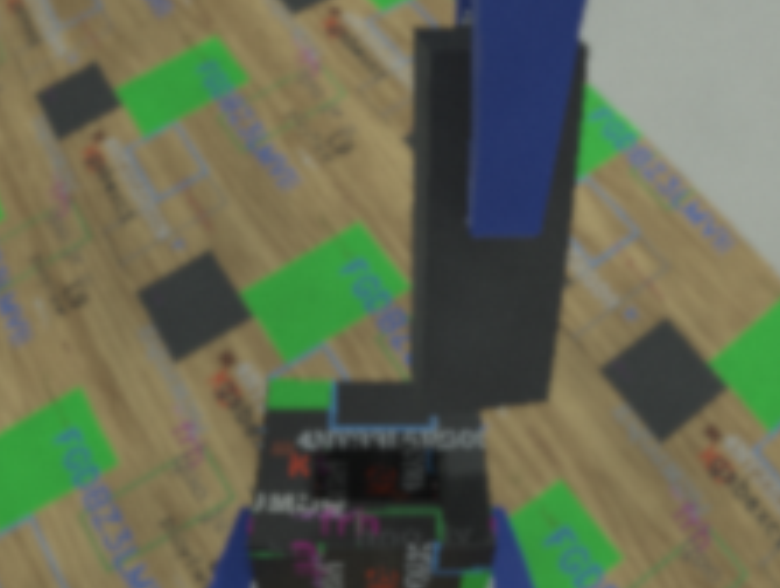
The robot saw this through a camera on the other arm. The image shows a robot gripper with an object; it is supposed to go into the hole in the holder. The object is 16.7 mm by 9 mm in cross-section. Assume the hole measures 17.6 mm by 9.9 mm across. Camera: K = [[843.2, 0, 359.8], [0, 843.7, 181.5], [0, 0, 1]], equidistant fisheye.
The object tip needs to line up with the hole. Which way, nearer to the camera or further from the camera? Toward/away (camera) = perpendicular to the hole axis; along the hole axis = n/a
Nearer

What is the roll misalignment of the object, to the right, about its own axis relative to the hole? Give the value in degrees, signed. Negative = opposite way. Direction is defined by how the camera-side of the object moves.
8

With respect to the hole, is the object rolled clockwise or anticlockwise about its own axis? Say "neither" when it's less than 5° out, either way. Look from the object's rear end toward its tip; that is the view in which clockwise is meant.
Anticlockwise

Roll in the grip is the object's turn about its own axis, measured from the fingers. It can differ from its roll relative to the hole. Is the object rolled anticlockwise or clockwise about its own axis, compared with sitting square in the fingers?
Anticlockwise

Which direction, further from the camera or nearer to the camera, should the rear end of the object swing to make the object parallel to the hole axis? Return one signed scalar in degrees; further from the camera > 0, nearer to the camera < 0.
-6

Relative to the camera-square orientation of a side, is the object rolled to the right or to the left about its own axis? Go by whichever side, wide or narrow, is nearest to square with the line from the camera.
Right
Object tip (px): (477, 387)
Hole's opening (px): (377, 469)
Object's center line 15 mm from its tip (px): (485, 293)
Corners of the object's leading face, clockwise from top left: (409, 373), (529, 359), (548, 402), (421, 417)
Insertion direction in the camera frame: [0.01, 0.85, 0.53]
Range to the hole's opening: 12.0 cm
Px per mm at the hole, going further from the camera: 5.6
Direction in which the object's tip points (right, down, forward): [0.02, 0.90, 0.45]

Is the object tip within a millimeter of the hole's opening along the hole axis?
No
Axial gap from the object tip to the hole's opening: 14.1 mm
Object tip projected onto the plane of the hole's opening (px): (469, 455)
